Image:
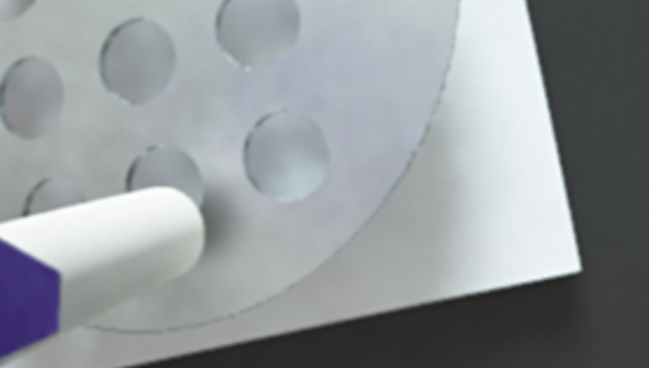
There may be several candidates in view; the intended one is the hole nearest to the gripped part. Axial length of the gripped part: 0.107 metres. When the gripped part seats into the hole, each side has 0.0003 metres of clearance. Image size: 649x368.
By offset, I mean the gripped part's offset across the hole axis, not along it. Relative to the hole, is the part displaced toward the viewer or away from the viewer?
Toward the viewer
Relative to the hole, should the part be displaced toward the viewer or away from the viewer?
Away from the viewer
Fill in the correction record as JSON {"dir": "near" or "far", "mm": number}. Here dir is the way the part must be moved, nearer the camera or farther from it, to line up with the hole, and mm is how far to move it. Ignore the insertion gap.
{"dir": "far", "mm": 2.6}
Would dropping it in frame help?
No
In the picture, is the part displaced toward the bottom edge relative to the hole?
Yes
